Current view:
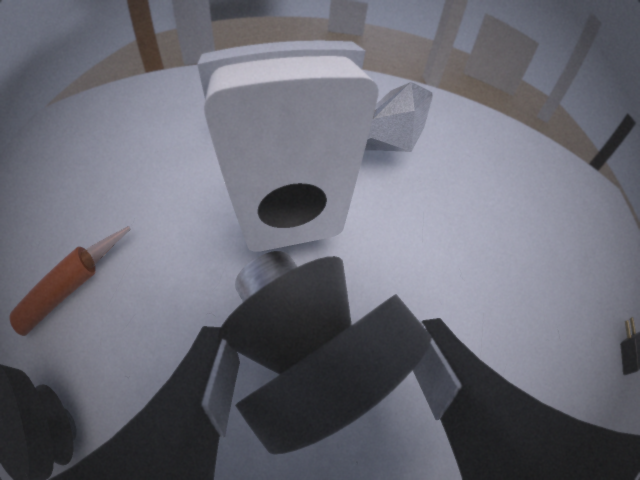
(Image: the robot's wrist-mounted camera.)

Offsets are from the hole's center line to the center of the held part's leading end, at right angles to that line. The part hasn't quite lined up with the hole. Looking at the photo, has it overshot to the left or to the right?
It has overshot to the left.

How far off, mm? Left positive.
12 mm

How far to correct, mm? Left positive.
-12 mm

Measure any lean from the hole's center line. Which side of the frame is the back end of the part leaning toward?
Right

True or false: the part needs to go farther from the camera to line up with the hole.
False
